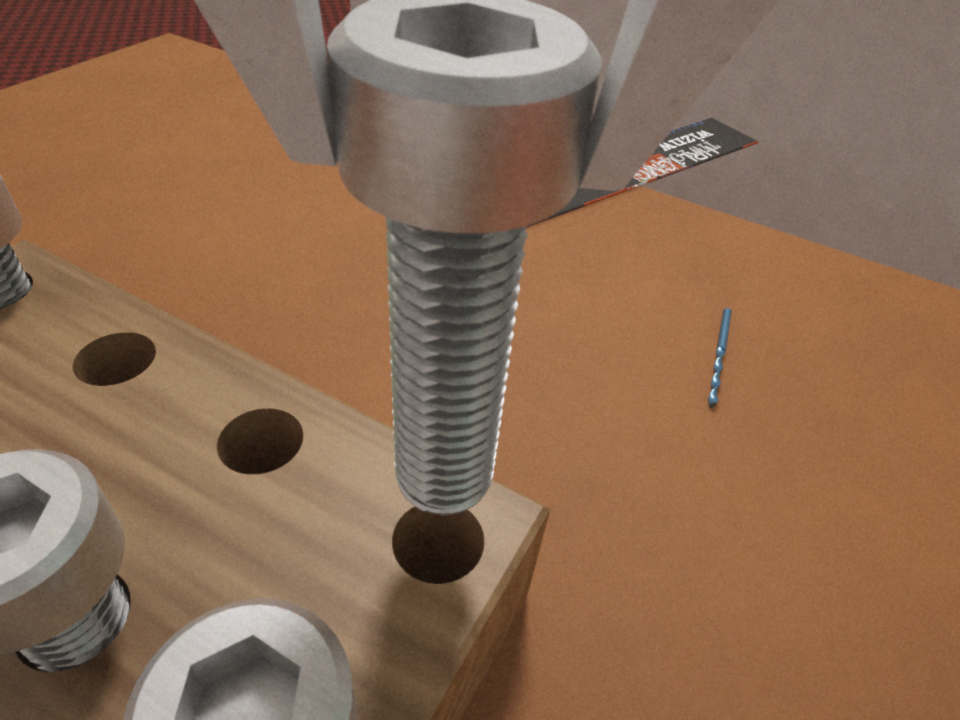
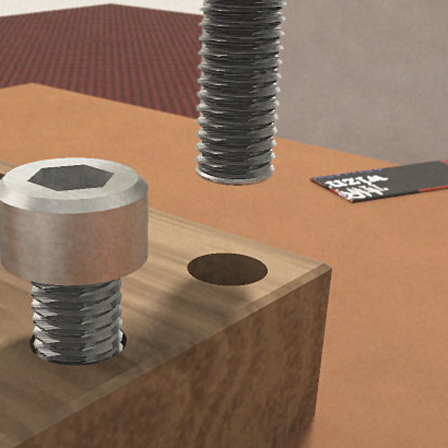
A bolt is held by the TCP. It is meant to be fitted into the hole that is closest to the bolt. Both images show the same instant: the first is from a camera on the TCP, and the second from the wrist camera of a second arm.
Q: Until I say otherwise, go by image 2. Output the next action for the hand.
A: It's lined up and straight, so guide it straight in.
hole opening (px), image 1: (438, 539)
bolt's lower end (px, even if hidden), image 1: (443, 475)
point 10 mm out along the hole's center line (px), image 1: (439, 516)
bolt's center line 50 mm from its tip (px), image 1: (454, 282)
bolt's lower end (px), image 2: (233, 173)
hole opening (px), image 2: (227, 268)
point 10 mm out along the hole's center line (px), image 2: (229, 233)
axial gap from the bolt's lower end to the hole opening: 26.1 mm
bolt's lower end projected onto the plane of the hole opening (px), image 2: (228, 269)
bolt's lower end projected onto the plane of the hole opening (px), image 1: (440, 540)
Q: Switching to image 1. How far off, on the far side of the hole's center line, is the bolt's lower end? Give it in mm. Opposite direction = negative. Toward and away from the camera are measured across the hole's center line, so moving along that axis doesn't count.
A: -0.2
